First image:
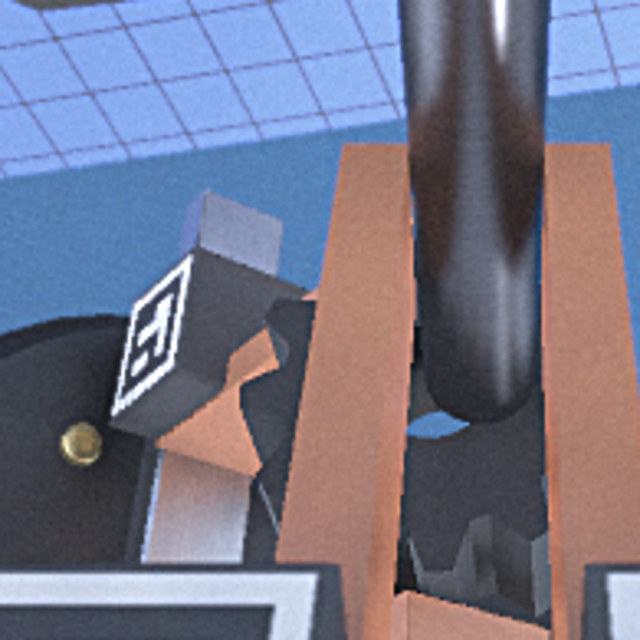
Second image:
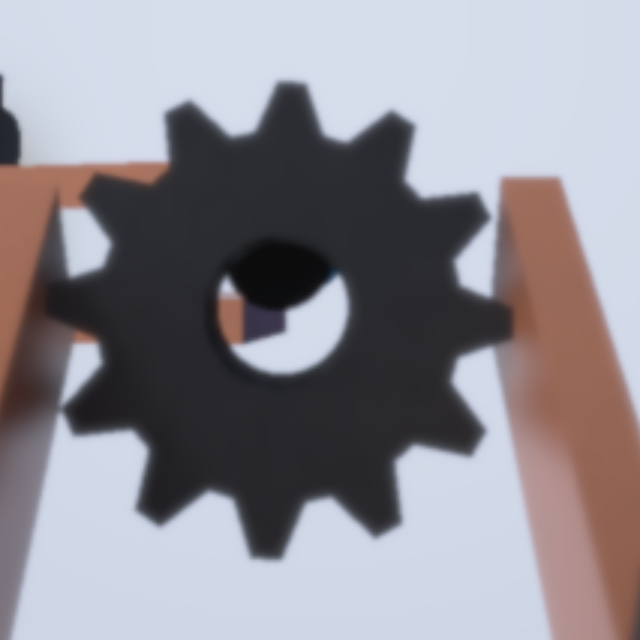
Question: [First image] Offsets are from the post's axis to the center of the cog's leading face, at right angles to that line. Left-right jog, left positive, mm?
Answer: -4 mm
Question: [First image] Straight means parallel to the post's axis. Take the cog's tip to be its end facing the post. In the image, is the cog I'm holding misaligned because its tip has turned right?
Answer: No
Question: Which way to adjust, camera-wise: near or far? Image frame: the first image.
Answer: Near.
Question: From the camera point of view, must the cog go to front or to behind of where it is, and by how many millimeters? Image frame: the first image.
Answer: To front, 1 mm
